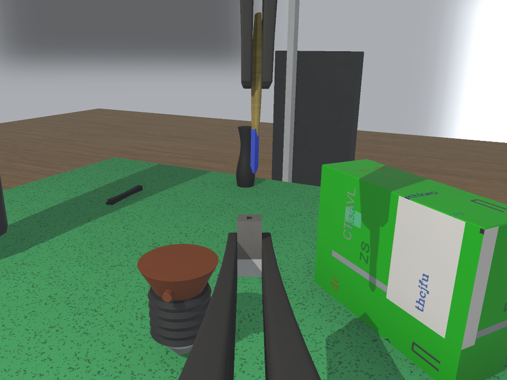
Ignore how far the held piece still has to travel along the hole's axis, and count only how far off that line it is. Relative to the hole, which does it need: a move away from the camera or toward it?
away

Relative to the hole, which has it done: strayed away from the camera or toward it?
toward

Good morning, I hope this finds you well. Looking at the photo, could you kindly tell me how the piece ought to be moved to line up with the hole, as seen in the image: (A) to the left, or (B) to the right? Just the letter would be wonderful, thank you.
A
